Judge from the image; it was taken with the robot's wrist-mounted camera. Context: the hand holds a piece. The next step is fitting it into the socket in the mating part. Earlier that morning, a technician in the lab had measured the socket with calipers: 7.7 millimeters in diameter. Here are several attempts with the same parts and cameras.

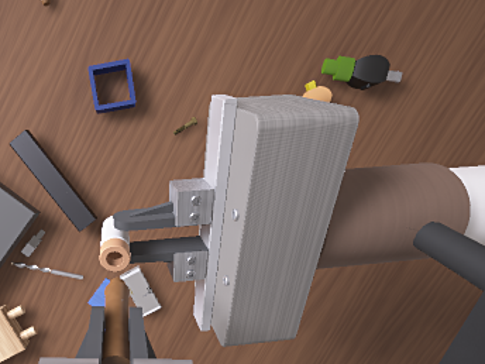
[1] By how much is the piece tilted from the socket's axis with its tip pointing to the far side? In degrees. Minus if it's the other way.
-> 0
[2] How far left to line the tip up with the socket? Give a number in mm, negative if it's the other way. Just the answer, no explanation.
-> 1
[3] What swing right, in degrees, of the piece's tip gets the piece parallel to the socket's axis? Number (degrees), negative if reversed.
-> 0
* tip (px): (117, 282)
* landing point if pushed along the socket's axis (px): (117, 269)

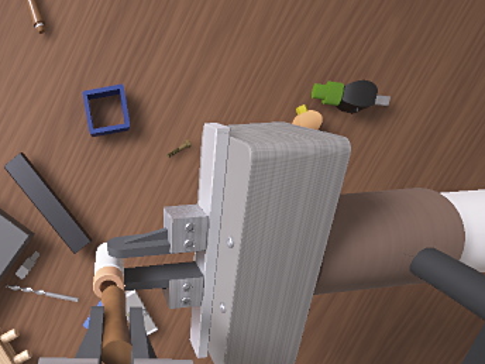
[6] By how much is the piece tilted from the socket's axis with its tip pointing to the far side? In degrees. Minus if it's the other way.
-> 9
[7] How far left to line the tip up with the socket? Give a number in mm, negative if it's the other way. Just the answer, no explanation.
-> 2
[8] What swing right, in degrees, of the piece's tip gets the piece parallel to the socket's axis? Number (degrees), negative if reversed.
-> 2
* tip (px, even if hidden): (113, 291)
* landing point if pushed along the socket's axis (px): (113, 289)

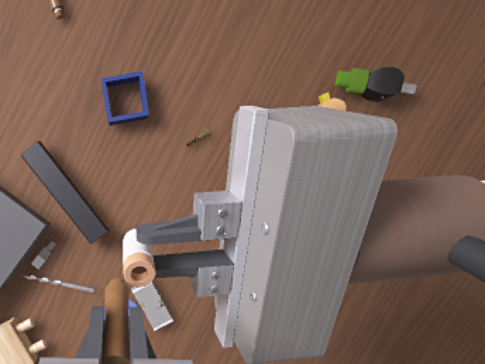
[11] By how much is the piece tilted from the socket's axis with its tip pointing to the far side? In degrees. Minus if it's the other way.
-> -2
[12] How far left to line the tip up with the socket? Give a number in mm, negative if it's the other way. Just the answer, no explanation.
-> -10
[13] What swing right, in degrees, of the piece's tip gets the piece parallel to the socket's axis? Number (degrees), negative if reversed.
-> 0
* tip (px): (117, 282)
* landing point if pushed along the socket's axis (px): (117, 280)

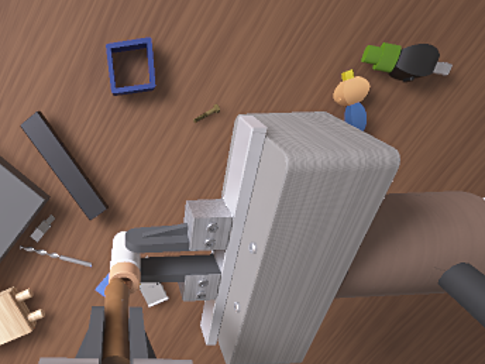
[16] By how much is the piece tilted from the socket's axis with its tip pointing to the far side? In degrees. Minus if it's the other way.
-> 7
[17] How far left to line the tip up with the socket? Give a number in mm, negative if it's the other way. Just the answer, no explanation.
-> -3
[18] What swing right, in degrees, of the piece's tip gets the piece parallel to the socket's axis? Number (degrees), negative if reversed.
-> 2
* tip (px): (117, 282)
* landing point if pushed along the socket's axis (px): (117, 280)

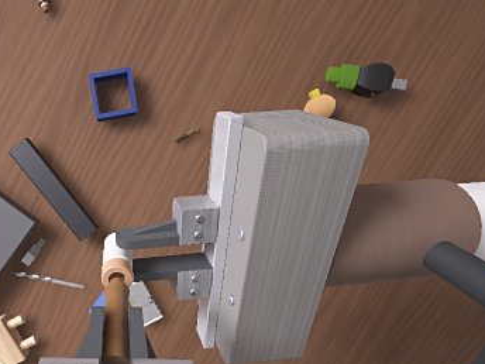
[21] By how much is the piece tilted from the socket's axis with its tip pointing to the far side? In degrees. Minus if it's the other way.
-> 0
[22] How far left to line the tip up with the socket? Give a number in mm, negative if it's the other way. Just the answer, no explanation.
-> 0
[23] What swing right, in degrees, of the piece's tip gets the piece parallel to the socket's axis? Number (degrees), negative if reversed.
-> 0
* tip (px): (117, 282)
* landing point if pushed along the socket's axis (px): (117, 279)
